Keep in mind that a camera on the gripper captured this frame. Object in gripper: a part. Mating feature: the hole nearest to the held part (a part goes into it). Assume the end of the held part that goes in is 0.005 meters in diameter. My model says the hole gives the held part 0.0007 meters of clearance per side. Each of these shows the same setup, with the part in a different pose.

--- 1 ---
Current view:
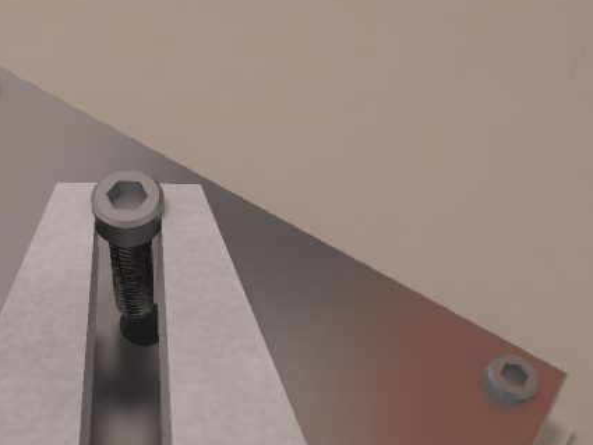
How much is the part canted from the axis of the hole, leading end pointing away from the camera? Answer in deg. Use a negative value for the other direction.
-1
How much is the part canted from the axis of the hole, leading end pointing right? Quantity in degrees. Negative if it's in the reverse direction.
+2
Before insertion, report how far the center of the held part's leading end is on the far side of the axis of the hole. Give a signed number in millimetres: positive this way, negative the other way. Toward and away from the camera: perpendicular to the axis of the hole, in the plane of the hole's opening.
+1.0

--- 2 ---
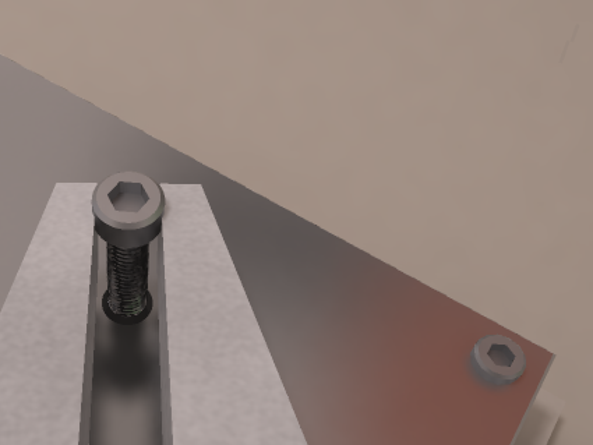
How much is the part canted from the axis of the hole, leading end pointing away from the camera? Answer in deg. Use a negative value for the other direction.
0
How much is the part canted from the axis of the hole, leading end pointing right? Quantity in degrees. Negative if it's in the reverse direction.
0
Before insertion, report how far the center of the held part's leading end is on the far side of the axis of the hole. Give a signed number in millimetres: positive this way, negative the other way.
0.0

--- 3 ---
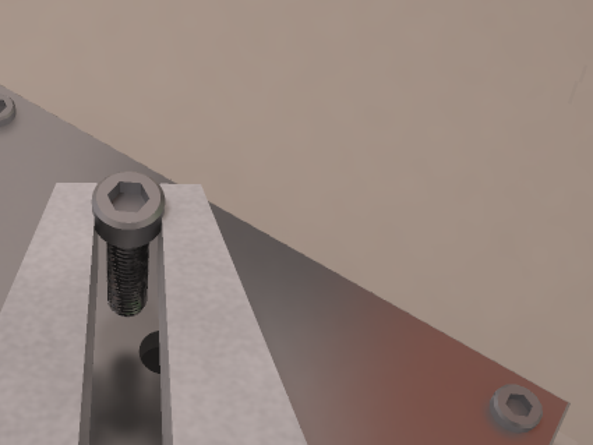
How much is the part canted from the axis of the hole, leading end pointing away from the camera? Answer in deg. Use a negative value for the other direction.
0
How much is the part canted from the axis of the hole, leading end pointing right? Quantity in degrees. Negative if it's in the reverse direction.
0
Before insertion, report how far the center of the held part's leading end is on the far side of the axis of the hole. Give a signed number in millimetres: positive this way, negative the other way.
+2.0

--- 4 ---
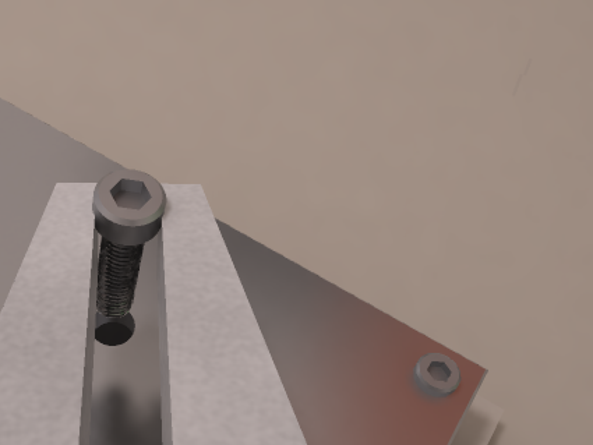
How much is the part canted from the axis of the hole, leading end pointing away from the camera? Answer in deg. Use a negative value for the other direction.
-2
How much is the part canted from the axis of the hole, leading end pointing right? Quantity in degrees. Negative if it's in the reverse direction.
-5
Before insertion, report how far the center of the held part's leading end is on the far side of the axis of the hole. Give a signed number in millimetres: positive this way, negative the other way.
-4.7

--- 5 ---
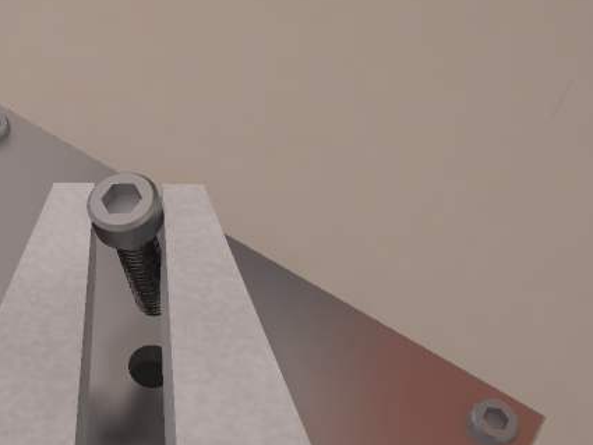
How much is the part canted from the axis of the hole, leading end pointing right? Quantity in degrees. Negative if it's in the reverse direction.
+11
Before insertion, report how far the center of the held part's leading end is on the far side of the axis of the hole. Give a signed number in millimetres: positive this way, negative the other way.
+2.4

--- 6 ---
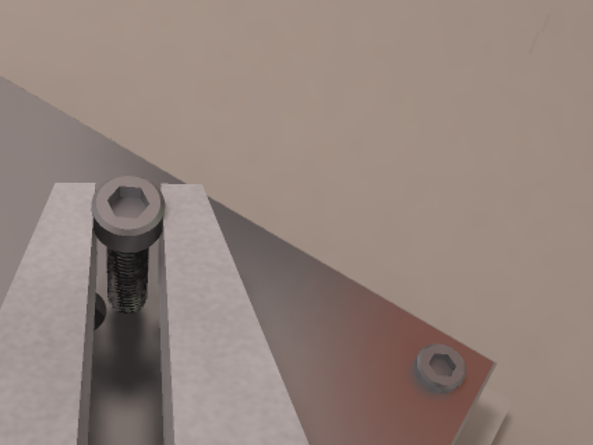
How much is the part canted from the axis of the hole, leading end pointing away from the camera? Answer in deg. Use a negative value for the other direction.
0
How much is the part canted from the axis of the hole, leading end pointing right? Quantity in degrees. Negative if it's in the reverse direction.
0
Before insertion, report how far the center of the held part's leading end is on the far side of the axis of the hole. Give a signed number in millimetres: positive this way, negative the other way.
+0.1

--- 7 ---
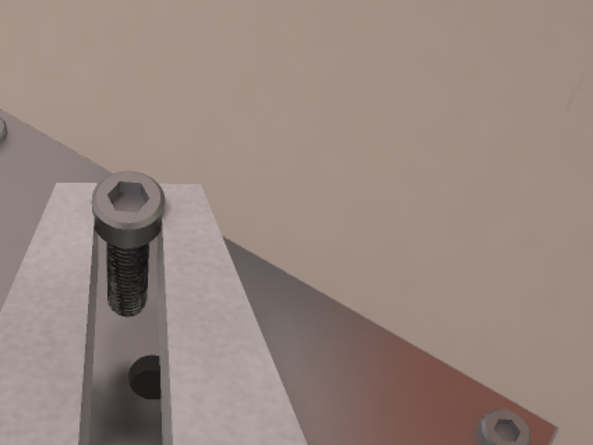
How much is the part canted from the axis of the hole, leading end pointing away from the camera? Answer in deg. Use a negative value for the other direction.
-1
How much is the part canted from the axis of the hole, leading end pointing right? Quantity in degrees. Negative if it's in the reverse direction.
-1
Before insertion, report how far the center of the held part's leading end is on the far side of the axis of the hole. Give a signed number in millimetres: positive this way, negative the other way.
+4.9

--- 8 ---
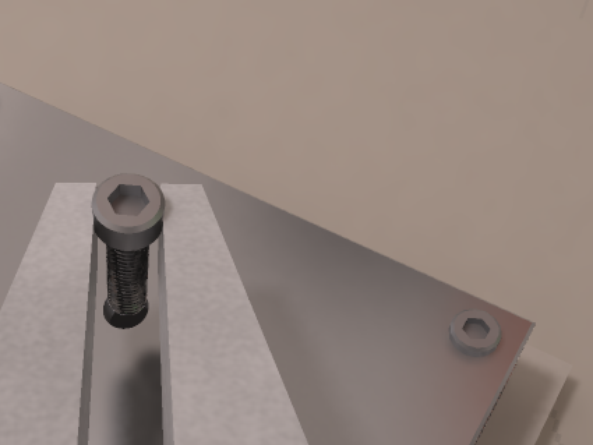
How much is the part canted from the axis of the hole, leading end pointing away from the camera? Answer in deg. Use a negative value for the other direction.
+4
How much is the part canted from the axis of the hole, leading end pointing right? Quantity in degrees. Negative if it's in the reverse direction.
-10
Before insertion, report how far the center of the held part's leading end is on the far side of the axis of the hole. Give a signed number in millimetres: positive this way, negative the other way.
-4.5
